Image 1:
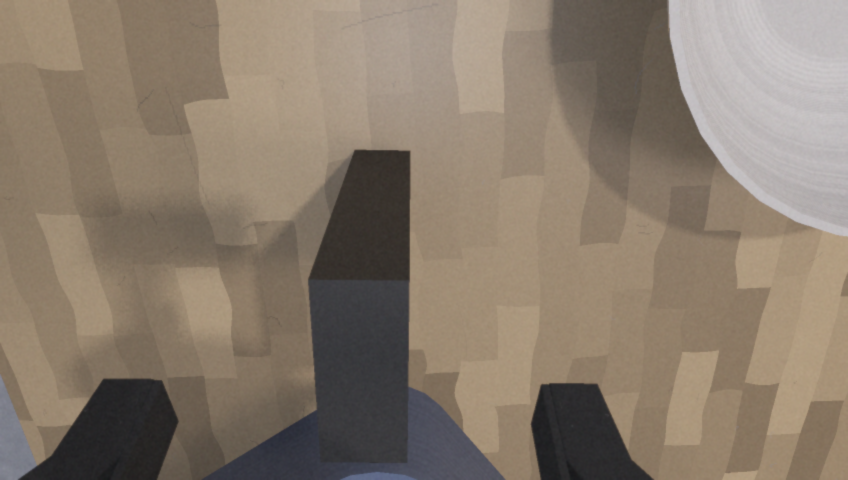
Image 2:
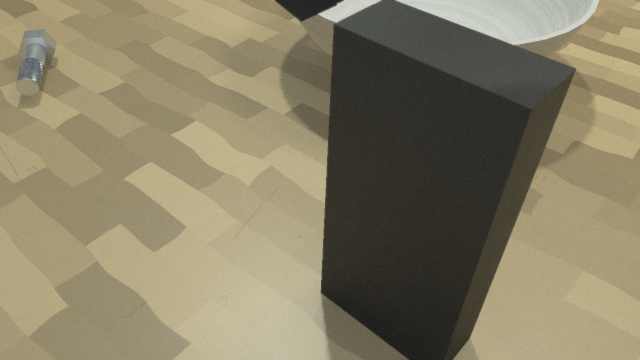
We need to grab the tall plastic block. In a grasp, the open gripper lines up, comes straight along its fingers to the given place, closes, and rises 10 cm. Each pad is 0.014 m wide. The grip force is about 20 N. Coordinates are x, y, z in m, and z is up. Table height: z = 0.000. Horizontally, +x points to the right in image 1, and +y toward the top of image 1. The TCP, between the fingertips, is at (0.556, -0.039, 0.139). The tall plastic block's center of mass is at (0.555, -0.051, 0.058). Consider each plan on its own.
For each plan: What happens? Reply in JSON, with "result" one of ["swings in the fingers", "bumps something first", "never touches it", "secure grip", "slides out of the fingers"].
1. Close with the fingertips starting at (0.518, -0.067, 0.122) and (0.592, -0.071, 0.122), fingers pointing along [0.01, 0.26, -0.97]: {"result": "never touches it"}
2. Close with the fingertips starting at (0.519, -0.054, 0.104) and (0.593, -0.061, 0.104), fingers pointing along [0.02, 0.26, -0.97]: {"result": "secure grip"}
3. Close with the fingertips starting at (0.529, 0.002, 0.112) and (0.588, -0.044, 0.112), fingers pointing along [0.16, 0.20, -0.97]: {"result": "slides out of the fingers"}
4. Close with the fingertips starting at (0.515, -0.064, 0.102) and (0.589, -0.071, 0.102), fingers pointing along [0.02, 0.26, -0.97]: {"result": "secure grip"}
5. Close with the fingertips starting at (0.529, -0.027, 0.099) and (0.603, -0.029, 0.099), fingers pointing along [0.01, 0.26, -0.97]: {"result": "secure grip"}
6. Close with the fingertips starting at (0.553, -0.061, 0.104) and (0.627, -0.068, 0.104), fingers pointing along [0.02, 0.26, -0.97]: {"result": "bumps something first"}
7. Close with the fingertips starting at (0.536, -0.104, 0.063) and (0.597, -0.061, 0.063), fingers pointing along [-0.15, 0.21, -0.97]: {"result": "slides out of the fingers"}
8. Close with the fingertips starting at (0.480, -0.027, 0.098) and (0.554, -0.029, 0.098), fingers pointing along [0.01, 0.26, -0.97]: {"result": "bumps something first"}
